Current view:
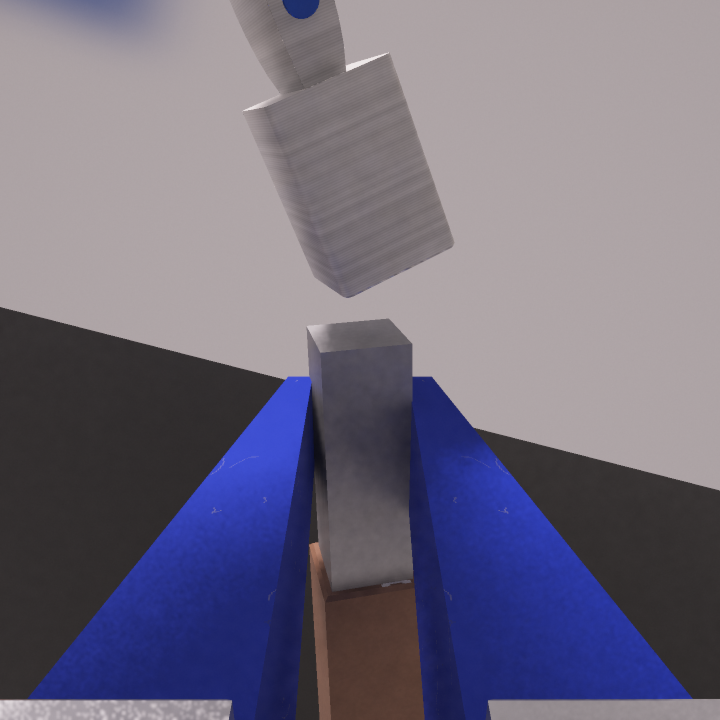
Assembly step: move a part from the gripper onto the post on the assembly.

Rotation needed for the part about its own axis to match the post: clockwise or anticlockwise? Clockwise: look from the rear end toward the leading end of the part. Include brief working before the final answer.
Across its leading end, its midline runs from [328, 288] to [432, 236]
Matched to the post, that would run from [326, 286] to [435, 237]
So it's rolled about 6° anticlockwise
Final answer: Clockwise
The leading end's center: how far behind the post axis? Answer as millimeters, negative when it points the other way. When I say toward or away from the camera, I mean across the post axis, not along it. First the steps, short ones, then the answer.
Leading end at [381, 262], post at [357, 334]
Gap along the axis ≈ 9.0 mm
Pushed straight on, it lands at [382, 325]
Its miss has a component of 8.1 px away from the viewer
Scale that way ≈ 2.18 px/mm
Offset = 8.1 / 2.18 = 3.7 mm
Final answer: +3.7
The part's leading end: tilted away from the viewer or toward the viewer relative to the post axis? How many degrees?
Away, 5°
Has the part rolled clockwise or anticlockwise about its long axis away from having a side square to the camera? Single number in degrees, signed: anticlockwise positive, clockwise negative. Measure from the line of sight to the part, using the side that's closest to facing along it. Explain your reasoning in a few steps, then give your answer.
Across its leading end, its midline runs from [328, 288] to [432, 236]
Square to the camera, that would run from [325, 284] to [437, 239]
So it's rolled about 15° anticlockwise
Final answer: +15
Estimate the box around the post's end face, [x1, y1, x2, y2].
[306, 318, 412, 352]
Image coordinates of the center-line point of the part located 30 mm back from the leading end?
[293, 35]
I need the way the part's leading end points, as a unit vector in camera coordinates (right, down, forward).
[0.36, 0.85, 0.39]
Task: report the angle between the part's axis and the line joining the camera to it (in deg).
74°
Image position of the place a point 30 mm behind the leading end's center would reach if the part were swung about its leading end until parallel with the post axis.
[376, 18]
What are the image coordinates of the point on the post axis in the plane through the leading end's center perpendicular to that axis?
[355, 268]
